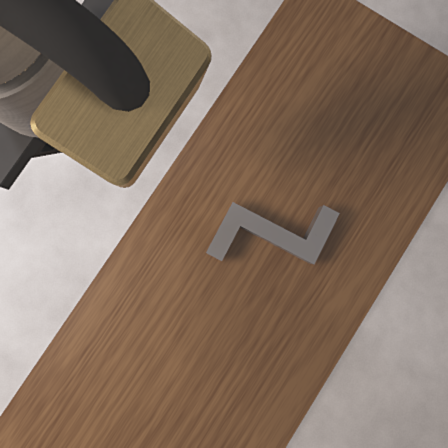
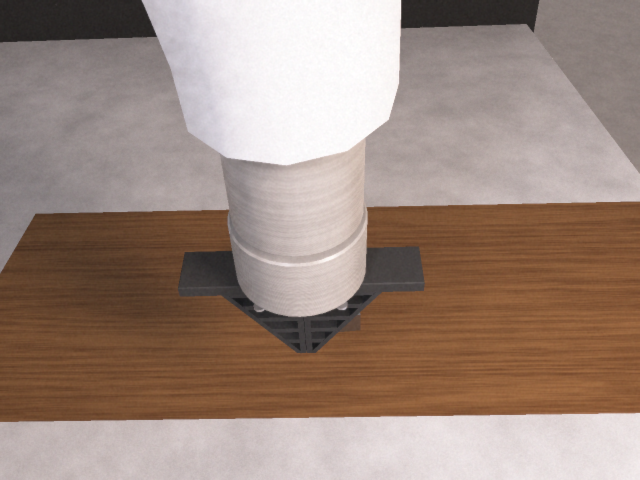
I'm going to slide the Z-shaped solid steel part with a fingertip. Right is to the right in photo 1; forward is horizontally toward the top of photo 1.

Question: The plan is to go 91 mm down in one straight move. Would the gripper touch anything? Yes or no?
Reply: Yes
